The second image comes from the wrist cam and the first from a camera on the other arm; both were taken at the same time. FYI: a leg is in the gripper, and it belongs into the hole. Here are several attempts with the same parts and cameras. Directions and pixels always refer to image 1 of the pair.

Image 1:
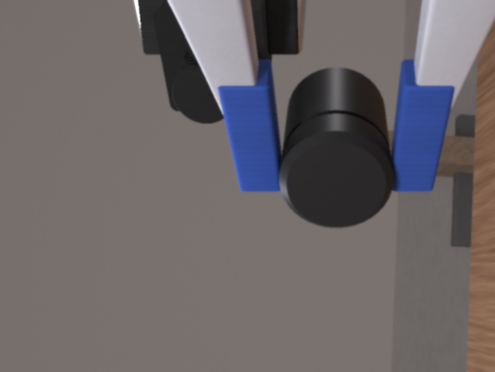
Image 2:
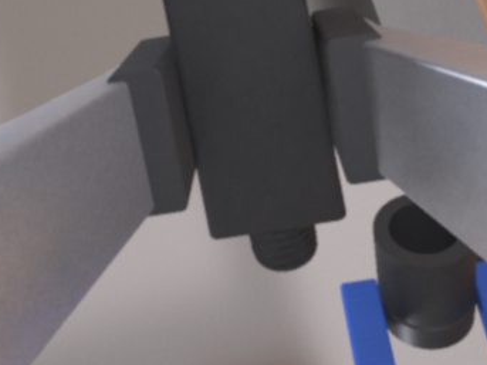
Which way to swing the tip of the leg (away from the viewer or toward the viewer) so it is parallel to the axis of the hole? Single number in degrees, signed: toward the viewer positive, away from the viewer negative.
0
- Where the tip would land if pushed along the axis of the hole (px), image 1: (199, 103)
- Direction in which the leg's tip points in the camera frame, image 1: [0.00, 0.68, -0.74]

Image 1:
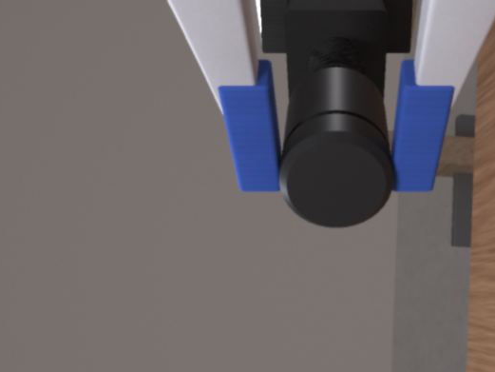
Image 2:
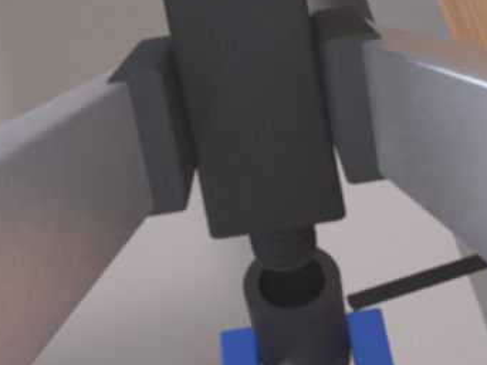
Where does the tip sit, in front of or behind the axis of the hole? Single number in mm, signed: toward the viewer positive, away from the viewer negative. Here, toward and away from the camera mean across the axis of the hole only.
0.0
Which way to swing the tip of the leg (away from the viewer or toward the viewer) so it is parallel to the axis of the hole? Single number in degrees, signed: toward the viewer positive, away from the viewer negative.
0
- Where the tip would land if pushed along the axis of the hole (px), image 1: (336, 114)
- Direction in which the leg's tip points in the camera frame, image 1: [0.00, 0.68, -0.74]
